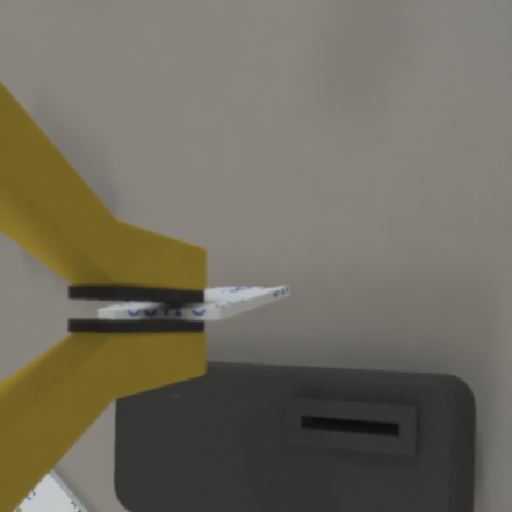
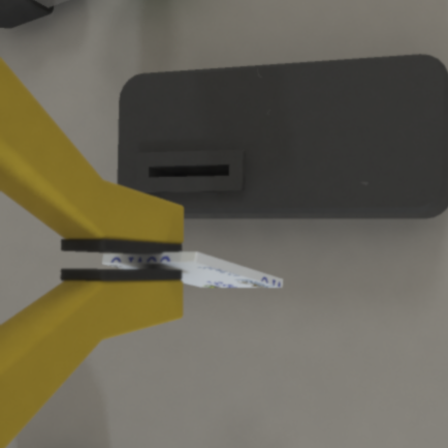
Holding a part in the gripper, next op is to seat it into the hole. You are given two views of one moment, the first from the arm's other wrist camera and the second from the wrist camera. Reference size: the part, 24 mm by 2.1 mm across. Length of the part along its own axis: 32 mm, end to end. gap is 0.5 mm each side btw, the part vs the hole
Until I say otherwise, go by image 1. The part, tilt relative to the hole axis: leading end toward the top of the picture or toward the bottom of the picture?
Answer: Up
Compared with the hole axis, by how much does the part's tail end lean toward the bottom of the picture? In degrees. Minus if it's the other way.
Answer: 11
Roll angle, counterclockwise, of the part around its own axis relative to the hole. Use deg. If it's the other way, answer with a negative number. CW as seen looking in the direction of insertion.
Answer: 1
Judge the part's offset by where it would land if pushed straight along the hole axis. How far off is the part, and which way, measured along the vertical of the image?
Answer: 32.9 mm toward the top
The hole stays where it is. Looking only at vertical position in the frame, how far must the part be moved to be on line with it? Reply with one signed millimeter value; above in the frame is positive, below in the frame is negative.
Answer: -32.9 mm
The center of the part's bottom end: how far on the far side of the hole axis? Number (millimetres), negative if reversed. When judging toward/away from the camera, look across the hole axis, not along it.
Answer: 18.2
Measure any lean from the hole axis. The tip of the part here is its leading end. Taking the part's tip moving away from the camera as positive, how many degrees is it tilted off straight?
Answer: 7°
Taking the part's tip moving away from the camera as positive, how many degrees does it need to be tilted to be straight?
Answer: -7°
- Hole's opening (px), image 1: [348, 425]
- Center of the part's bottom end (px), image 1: [240, 291]
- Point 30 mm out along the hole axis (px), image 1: [278, 450]
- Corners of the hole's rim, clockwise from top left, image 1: [300, 415], [399, 423], [399, 437], [300, 428]
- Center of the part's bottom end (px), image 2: [241, 283]
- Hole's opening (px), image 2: [188, 171]
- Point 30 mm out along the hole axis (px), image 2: [114, 148]
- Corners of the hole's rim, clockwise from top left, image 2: [148, 166], [229, 164], [229, 175], [148, 177]
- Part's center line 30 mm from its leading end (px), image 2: [154, 259]
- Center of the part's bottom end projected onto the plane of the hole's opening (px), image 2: [260, 282]
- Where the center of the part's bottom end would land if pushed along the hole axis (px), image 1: [267, 293]
